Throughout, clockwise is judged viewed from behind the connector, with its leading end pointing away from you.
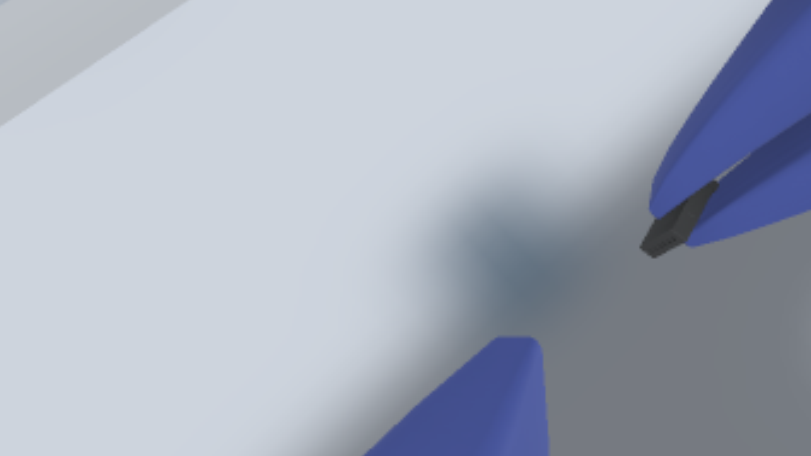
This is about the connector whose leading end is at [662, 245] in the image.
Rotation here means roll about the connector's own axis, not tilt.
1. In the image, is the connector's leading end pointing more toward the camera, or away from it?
toward
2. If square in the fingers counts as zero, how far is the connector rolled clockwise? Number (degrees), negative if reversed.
7
